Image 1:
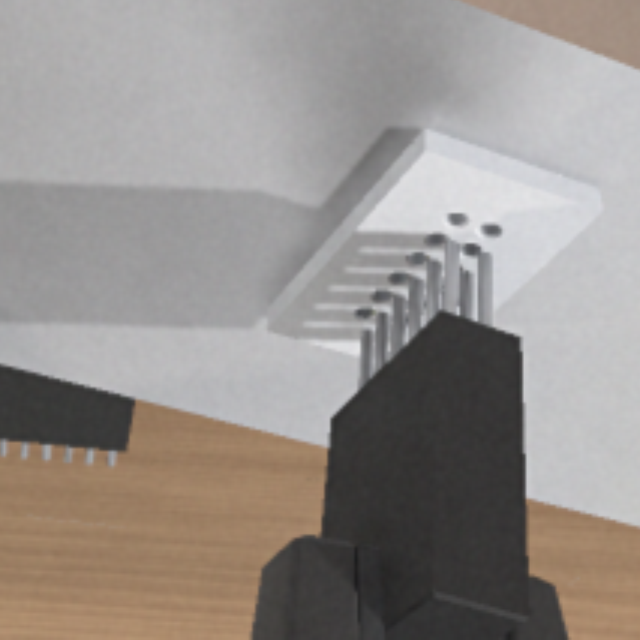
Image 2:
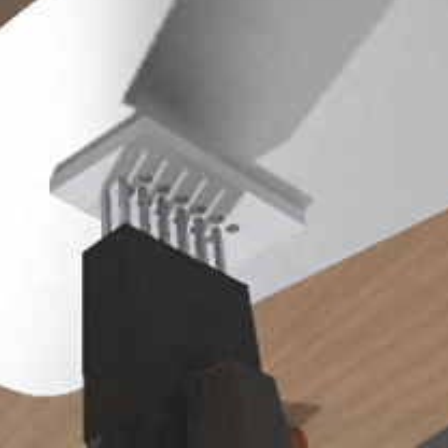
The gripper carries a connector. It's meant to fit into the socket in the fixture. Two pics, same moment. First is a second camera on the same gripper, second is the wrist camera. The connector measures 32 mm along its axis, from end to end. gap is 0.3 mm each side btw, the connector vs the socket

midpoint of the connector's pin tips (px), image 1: (424, 296)
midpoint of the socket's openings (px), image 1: (425, 274)
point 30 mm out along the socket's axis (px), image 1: (439, 611)
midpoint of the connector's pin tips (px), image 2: (161, 211)
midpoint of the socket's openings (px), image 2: (181, 211)
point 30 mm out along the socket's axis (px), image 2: (199, 447)
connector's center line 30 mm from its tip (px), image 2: (182, 443)
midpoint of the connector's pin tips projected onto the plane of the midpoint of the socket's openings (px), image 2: (161, 208)
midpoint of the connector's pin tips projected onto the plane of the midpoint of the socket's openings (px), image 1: (424, 291)

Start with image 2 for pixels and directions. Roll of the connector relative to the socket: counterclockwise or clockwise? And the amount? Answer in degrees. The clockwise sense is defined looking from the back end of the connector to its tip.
counterclockwise, 2°

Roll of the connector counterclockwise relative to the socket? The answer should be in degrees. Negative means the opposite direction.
2

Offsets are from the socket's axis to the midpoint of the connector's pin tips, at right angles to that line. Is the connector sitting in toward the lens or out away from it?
in

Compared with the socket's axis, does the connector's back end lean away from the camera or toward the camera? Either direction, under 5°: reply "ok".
ok

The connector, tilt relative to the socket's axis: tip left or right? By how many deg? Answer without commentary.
left, 1°

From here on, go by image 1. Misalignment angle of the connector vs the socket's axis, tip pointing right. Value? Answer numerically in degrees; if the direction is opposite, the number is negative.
4

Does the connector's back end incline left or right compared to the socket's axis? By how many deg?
left, 4°
